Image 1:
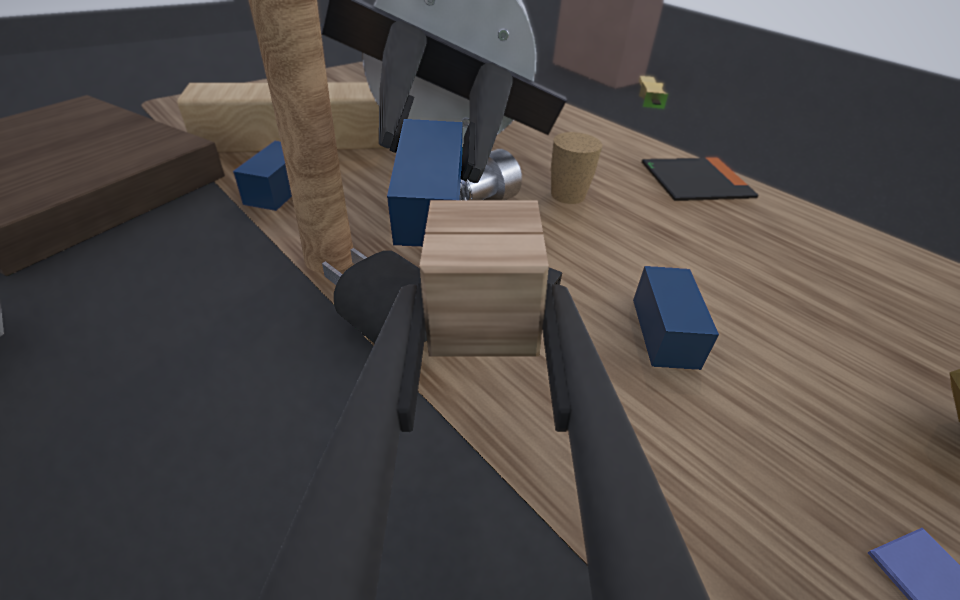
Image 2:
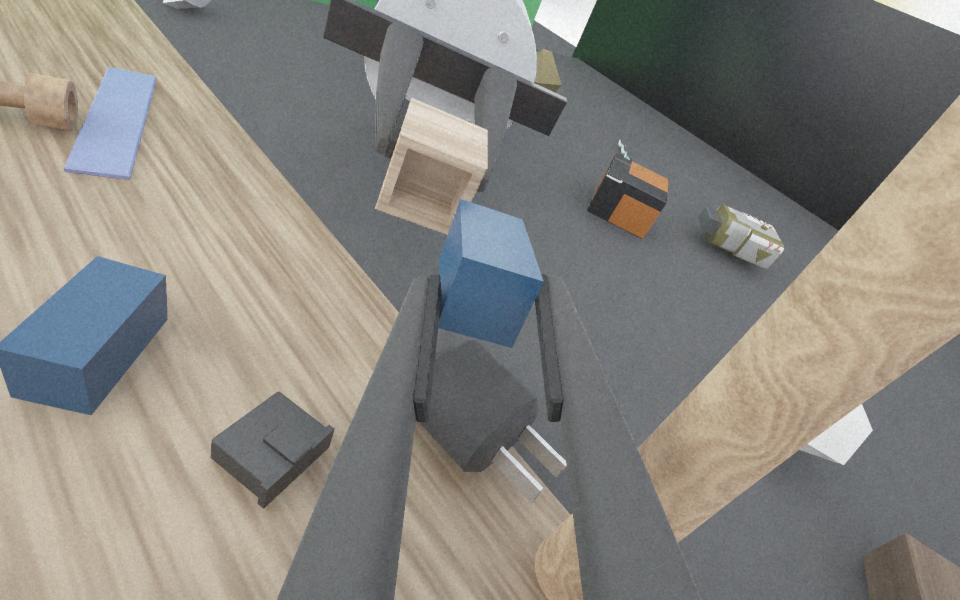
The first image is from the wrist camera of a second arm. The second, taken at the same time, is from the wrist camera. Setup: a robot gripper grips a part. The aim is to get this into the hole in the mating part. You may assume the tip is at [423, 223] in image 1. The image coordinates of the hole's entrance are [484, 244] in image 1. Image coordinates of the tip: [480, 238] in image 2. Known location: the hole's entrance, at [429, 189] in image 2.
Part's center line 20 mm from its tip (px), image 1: [429, 177]
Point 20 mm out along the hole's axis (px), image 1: [484, 204]
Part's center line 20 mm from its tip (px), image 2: [484, 271]
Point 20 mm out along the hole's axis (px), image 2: [422, 228]
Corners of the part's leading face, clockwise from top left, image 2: [460, 198], [522, 219], [499, 275], [439, 257]
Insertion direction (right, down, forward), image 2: [0.00, -0.65, 0.76]
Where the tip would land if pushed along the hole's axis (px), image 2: [480, 214]
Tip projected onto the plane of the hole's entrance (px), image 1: [418, 249]
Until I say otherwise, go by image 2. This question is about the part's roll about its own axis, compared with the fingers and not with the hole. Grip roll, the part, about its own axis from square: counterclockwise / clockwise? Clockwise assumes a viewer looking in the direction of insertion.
Clockwise
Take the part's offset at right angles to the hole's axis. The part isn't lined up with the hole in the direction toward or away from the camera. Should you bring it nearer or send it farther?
Nearer
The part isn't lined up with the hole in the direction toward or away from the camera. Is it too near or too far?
Too far
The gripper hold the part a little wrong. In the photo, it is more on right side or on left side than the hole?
Right side
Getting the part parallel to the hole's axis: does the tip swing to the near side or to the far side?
Near side
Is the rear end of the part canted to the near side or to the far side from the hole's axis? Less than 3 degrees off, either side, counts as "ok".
Near side
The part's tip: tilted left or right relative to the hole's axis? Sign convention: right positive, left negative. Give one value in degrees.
-2.1
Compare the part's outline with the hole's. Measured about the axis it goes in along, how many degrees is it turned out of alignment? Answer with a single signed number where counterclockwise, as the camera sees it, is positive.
+3.1 degrees
